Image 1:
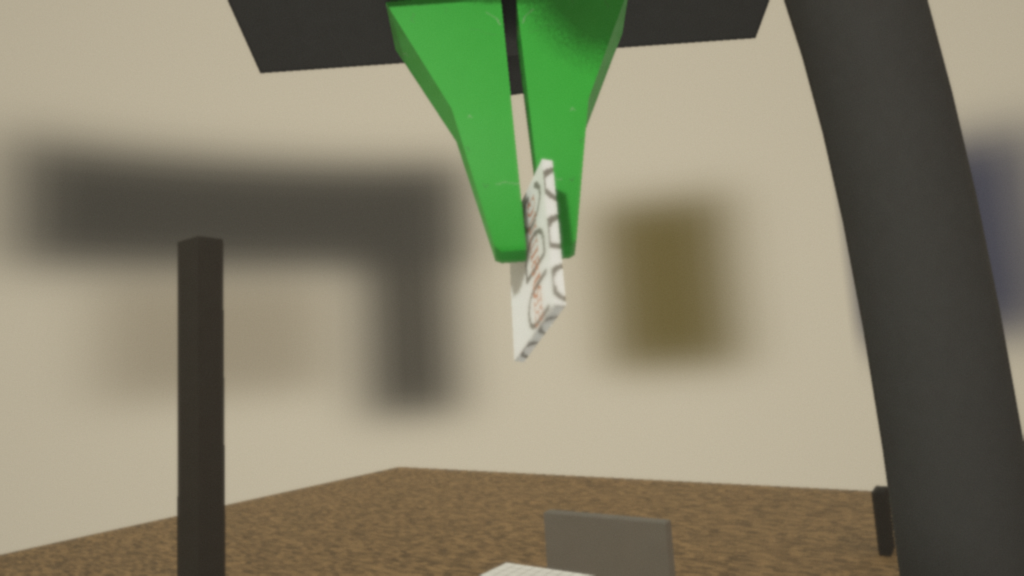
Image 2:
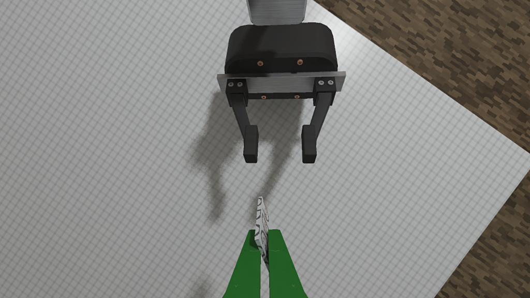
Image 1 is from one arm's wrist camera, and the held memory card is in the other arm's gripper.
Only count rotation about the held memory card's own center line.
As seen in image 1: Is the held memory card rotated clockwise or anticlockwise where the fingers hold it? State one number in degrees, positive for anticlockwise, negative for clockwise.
-17
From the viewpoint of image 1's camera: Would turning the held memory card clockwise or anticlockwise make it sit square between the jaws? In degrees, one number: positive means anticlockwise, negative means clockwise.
17
